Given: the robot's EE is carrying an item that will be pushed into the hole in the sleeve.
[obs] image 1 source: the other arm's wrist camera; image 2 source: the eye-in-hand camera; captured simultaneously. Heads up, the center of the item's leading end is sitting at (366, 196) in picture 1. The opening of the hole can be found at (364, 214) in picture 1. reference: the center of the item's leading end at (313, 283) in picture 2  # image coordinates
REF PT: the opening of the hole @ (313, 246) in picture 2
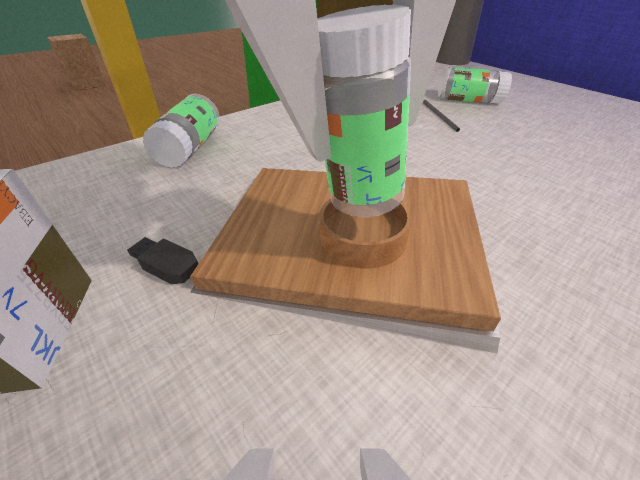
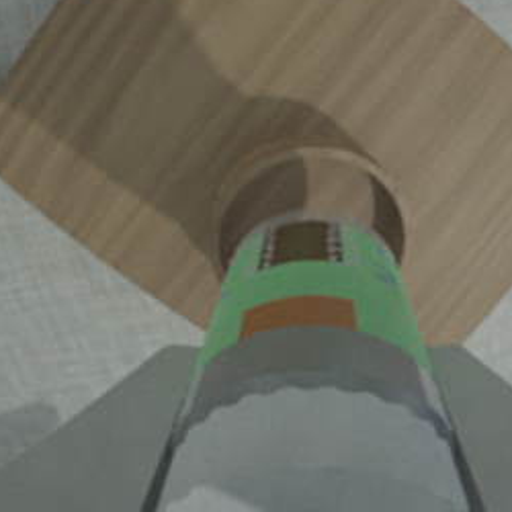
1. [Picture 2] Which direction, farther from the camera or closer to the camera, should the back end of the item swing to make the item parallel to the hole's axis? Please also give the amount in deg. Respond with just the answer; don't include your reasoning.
farther, 2°
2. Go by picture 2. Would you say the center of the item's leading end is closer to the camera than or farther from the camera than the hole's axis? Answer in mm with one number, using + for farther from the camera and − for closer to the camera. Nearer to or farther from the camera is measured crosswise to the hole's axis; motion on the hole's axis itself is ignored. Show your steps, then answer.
Picture 2: leading end at (313, 283), hole at (313, 246)
Picture 1: leading end at (366, 196), hole at (364, 214)
Let g be the gap along the axis, d the offset away from picture 2's camera, and s the offset to the right in picture 2
s ≈ -2.0 mm
In picture 2 it looks 7.2 mm out along the axis: 0.4 g + 0.92 d + 0.02 s = 7.2
In picture 1 it looks 8.1 mm out along the axis: 0.8 g - 0.4 d + 0.45 s = 8.1
Solving: g = 12.5 mm, d = 2.4 mm
Answer: 2.4
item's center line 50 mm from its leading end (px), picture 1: (361, 82)
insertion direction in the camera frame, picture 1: [0.05, 0.74, 0.67]
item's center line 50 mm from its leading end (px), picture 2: (313, 451)
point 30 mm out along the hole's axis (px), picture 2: (332, 312)
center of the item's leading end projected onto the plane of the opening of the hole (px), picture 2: (306, 258)
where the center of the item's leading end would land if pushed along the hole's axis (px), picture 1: (365, 218)
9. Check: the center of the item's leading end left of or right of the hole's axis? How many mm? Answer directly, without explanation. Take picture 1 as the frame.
right, 0.5 mm
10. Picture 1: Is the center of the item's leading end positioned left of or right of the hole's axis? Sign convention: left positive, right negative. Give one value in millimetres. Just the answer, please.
-0.5
